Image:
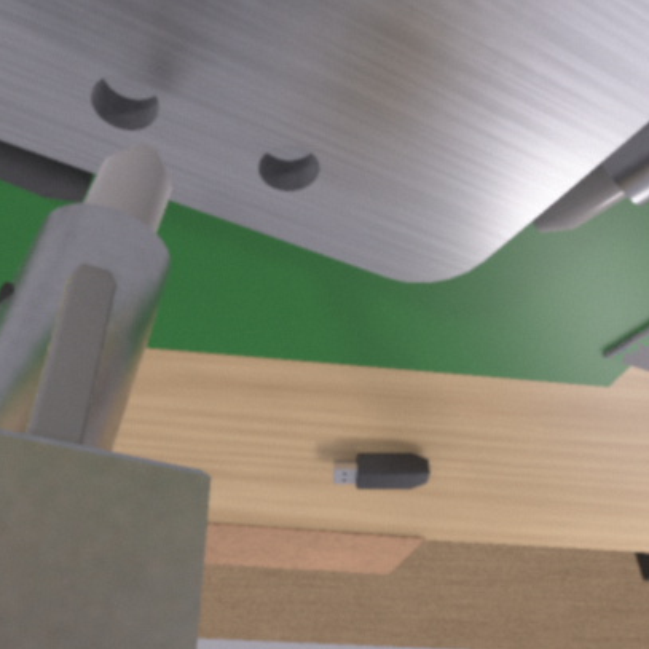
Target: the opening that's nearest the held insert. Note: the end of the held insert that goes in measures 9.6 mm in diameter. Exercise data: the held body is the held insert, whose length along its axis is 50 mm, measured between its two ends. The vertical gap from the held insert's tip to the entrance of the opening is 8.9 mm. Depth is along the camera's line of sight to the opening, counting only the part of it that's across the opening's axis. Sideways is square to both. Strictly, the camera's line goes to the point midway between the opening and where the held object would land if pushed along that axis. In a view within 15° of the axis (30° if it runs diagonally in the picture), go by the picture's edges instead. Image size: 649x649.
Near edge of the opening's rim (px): (131,76)
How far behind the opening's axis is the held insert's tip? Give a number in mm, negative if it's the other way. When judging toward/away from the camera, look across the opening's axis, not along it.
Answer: 0
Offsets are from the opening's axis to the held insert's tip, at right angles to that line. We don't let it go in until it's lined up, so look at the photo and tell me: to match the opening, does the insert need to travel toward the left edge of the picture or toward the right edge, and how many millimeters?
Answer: Toward the left edge, 5 mm
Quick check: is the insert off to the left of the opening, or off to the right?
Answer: It's off to the right.
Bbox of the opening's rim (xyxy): [91, 74, 159, 130]
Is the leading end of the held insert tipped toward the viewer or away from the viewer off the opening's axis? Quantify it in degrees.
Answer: 0°
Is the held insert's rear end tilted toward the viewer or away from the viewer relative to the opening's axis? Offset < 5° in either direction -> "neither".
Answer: neither
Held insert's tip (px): (146,154)
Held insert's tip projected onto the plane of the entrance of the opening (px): (155,115)
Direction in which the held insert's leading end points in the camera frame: [0.13, -0.75, 0.65]
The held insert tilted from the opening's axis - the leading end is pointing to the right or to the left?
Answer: Right
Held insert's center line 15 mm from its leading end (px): (115,229)
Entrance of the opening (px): (125,103)
